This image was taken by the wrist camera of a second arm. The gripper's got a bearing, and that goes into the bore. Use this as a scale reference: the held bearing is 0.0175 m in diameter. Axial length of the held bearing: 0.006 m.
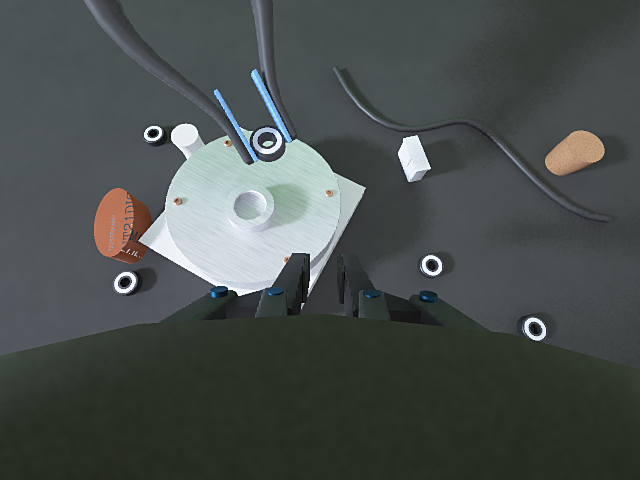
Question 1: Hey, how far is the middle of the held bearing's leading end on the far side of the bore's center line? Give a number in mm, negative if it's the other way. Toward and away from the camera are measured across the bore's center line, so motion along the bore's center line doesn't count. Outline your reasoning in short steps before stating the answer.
Leading end at [268, 146], bore at [249, 204]
Gap along the axis ≈ 30.3 mm
Pushed straight in, it lands at [273, 180]
Its miss has a component of 19.5 px away from the camera
Scale that way ≈ 1.43 px/mm
Offset = 19.5 / 1.43 = 13.6 mm
=> 13.6
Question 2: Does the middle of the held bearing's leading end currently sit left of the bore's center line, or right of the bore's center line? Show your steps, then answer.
Leading end at [268, 146], bore at [249, 204]
Gap along the axis ≈ 30.3 mm
Pushed straight in, it lands at [273, 180]
Its miss has a component of 29.3 px right
Scale that way ≈ 1.68 px/mm
Offset = 29.3 / 1.68 = 17.4 mm
=> right
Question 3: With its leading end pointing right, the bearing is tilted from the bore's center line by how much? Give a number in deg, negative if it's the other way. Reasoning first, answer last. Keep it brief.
Leading end at [268, 146]
10 mm back along its center line: [265, 135]
If it were straight, that would be at [266, 132]
The difference has a component of 1.4 px left
At about 2.08 px/mm, that's 1.4 / 2.08 = 0.7 mm
Its back end leans asin(0.7 / 10) = 4° that way, so its leading end points right
=> 4
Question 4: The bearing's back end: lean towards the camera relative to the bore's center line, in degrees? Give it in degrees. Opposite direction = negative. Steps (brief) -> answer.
Leading end at [268, 146]
10 mm back along its center line: [265, 135]
If it were straight, that would be at [266, 132]
The difference has a component of 2.5 px towards the camera
At about 1.64 px/mm, that's 2.5 / 1.64 = 1.5 mm
Its back end leans asin(1.5 / 10) = 9° that way, so its leading end points away from the camera
=> 9
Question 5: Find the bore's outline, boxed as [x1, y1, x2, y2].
[233, 191, 265, 218]
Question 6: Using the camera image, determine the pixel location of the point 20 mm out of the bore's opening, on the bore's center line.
[243, 186]
